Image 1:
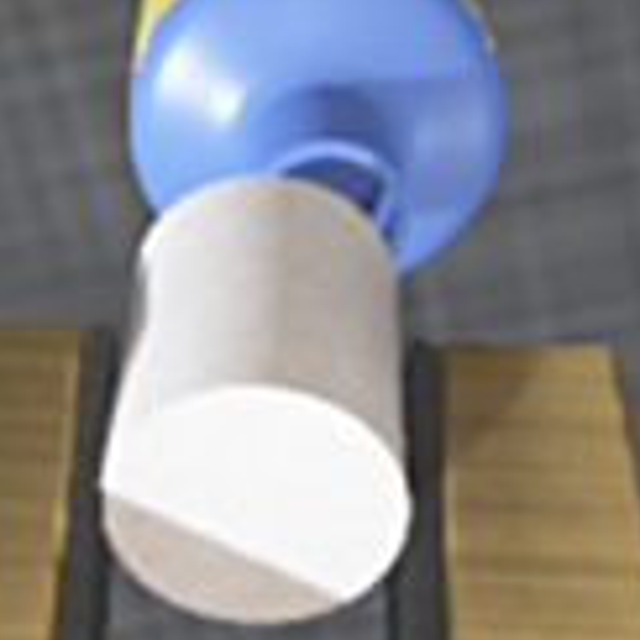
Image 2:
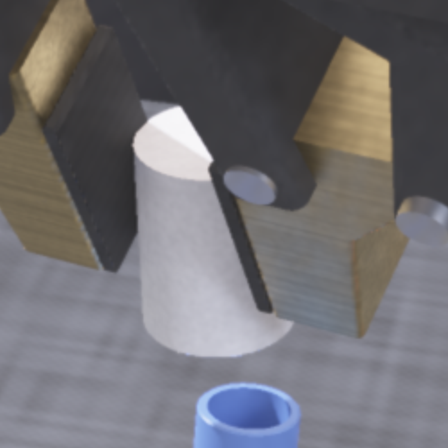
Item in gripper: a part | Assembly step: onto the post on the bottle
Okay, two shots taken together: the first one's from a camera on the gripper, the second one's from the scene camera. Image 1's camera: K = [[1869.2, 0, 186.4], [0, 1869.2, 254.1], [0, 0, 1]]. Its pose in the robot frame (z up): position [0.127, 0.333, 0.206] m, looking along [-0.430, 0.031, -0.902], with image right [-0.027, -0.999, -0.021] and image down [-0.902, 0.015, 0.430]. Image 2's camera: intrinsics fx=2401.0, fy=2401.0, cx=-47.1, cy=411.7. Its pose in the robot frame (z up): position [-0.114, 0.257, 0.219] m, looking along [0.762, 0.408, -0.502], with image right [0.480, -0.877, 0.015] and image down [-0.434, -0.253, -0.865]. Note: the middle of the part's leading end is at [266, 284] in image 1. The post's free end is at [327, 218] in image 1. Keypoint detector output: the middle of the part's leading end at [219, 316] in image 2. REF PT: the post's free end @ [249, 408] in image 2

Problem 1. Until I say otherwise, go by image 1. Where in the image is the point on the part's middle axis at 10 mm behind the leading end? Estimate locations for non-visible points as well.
[259, 390]

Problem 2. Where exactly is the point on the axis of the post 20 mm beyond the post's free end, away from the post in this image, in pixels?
[345, 378]

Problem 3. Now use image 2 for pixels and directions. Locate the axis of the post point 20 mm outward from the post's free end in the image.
[265, 223]

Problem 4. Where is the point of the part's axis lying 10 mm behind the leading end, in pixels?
[216, 228]

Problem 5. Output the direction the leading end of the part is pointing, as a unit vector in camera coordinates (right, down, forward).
[0.09, 0.81, 0.57]

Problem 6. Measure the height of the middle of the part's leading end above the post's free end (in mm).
9.1 mm

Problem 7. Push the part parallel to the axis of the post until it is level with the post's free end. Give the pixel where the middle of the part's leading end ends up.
[212, 397]

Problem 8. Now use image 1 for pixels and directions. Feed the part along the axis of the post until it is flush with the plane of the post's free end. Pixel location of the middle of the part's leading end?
[263, 218]

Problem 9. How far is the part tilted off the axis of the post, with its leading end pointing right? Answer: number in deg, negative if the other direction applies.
+3.4

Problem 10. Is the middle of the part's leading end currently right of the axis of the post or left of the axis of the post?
left

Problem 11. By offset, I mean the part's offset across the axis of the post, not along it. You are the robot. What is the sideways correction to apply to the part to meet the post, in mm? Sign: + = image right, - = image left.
+3.9 mm

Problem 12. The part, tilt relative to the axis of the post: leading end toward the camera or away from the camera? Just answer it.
toward

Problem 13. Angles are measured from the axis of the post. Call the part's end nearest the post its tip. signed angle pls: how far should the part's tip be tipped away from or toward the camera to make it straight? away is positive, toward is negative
+7.2°
